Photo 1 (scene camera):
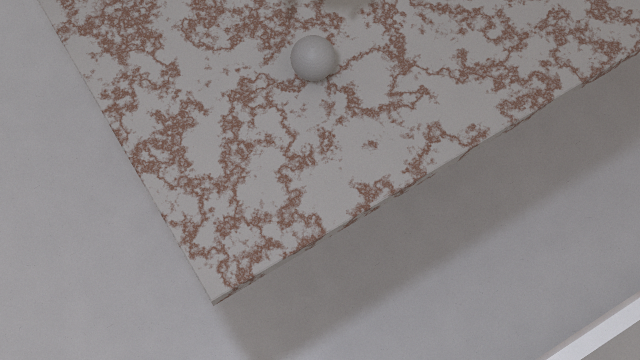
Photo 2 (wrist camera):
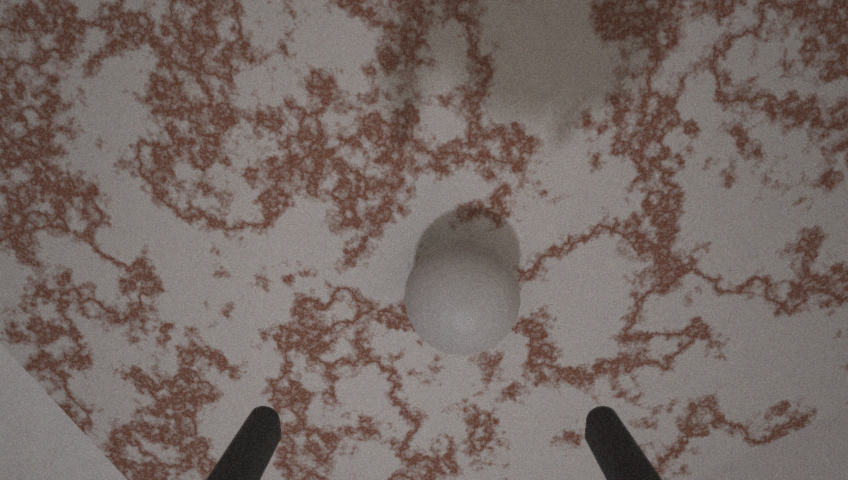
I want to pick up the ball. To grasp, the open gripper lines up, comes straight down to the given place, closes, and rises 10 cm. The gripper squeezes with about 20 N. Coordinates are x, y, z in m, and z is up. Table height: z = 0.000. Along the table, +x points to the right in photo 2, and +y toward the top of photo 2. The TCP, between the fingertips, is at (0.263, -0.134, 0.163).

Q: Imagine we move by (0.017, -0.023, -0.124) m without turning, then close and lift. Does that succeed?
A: Yes

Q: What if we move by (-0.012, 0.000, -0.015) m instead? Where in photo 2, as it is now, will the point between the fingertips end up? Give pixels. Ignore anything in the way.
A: (387, 385)

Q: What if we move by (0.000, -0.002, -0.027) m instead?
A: (433, 367)

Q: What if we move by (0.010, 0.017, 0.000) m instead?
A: (478, 358)

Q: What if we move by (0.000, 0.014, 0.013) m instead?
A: (432, 402)

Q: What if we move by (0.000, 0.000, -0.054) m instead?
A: (431, 322)
